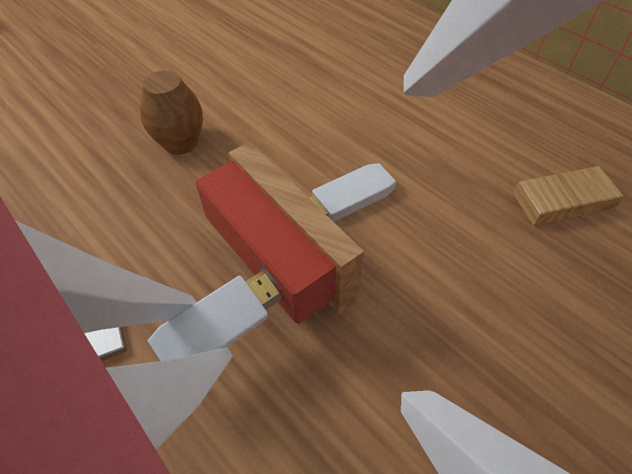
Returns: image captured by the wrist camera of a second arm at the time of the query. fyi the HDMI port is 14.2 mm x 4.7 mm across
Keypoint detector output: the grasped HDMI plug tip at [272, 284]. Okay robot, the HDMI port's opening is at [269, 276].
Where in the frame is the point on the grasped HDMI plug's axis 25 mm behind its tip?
[219, 319]
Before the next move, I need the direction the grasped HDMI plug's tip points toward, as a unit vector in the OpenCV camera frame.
[0.78, -0.51, 0.36]
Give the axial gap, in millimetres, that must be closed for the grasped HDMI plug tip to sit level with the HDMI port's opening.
1.3 mm
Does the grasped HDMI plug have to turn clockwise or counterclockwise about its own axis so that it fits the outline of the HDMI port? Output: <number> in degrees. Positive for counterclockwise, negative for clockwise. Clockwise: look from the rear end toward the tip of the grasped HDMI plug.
16.9
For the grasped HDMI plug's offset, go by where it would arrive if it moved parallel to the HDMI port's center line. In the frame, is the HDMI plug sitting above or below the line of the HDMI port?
Below
